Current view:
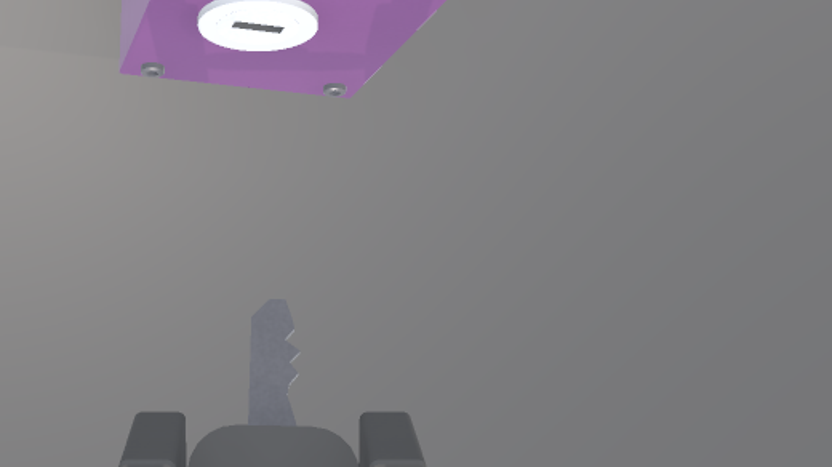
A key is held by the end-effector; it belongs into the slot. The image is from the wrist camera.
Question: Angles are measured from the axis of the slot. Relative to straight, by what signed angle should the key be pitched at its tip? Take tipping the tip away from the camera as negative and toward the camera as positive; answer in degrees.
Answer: +3°

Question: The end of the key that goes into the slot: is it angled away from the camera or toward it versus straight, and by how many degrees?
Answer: Away from the camera, 3°

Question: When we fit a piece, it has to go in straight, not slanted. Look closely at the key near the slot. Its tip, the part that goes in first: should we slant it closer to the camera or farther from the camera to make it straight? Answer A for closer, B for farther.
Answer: A

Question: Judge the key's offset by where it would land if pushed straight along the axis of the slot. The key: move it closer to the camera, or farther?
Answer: Closer

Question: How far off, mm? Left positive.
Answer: -3.3 mm

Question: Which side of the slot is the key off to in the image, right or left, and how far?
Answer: Right, 3.3 mm
